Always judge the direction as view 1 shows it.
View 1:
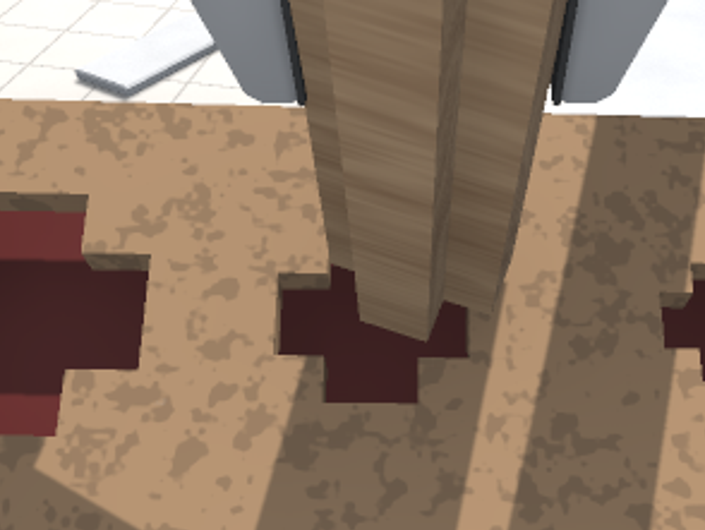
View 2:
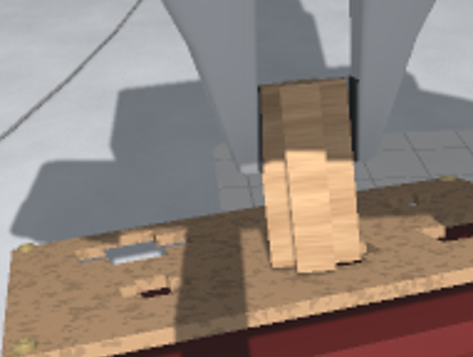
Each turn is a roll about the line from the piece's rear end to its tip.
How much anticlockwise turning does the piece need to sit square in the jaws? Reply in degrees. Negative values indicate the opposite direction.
19
